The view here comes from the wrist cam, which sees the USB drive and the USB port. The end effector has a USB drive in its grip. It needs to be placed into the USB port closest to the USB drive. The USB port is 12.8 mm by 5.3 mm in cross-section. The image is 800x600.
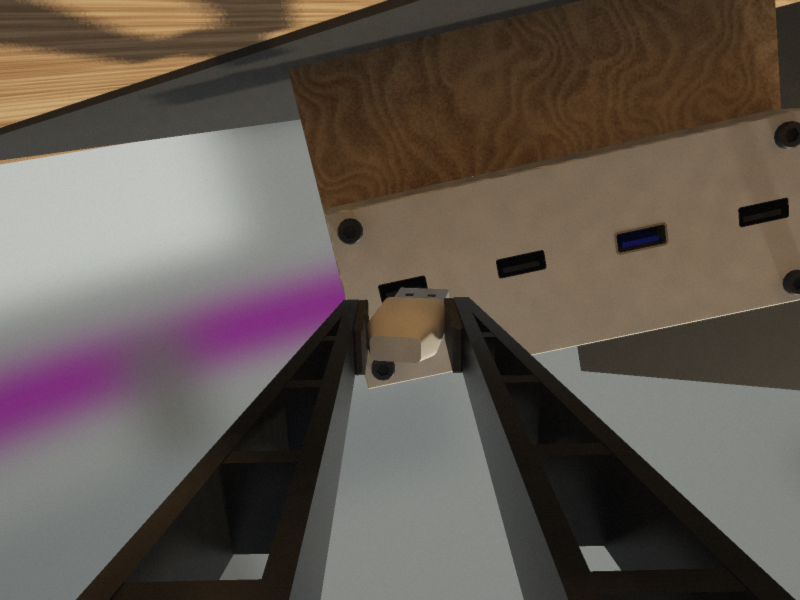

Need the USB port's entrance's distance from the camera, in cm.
16.3 cm

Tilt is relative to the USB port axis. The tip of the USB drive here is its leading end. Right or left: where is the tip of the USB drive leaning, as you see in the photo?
right

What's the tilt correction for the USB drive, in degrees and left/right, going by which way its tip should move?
12.4° left

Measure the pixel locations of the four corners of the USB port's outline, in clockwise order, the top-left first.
(377, 285), (425, 274), (429, 293), (381, 304)

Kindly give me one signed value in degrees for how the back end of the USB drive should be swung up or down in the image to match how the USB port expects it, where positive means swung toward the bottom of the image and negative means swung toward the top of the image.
-2.9°

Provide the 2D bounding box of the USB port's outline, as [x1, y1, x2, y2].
[377, 274, 429, 304]

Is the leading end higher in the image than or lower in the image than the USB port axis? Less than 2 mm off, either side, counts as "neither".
neither

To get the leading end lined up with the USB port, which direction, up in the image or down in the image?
Down

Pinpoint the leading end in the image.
(424, 297)

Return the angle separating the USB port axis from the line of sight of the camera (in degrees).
14.2 degrees

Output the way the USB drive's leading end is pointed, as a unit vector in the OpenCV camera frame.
[0.21, -0.30, 0.93]

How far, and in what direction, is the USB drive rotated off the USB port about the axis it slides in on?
11.1 degrees clockwise

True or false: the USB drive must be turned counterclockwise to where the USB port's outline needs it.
True

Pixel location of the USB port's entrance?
(403, 289)

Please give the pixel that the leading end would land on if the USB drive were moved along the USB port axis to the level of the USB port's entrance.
(422, 285)

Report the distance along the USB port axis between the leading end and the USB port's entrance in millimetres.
Hard to tell when looking along the axis: about 2 to 19 mm. A side view would help.

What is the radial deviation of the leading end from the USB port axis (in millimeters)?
5.2 mm
